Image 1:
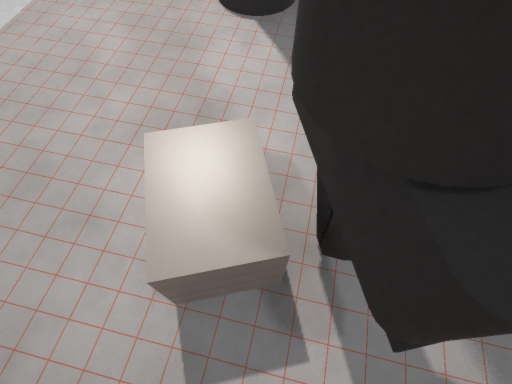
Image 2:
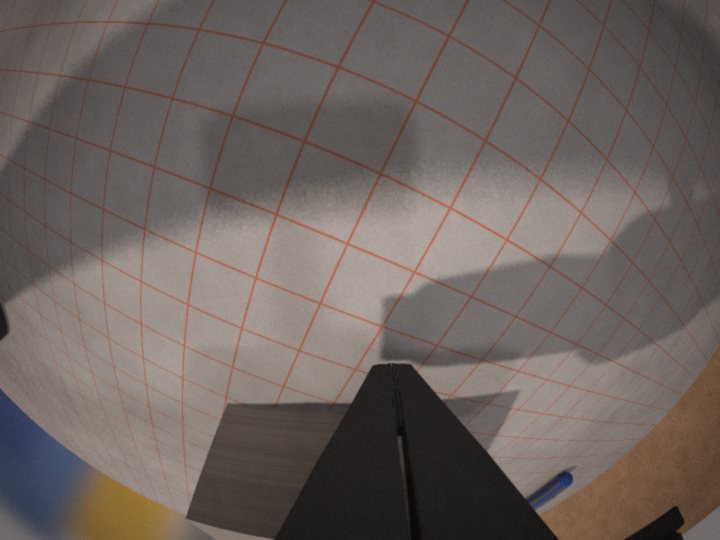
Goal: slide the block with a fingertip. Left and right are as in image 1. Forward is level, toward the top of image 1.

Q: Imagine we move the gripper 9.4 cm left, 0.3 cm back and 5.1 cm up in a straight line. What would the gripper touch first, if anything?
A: The block
